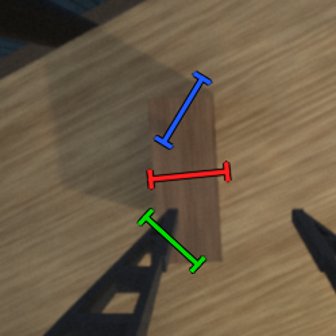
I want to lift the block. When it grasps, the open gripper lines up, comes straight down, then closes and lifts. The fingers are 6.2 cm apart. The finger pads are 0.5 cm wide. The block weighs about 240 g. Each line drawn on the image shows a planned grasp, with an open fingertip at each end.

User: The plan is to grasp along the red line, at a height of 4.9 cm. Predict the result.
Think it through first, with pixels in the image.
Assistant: Open fingertips: [150, 179] and [227, 171]
Way in: clear.
The fingers overlap it by 1.8 cm from their tips.
Width at the pads: 4.7 cm
Once gripped, the pads press on it head-on.
Weight: about 240 g
Center of mass: [190, 169], 0.1 cm horizontally from the middle of where it's gripped
The pads can hold that.
Answer: It's held firmly, and lifts cleanly.
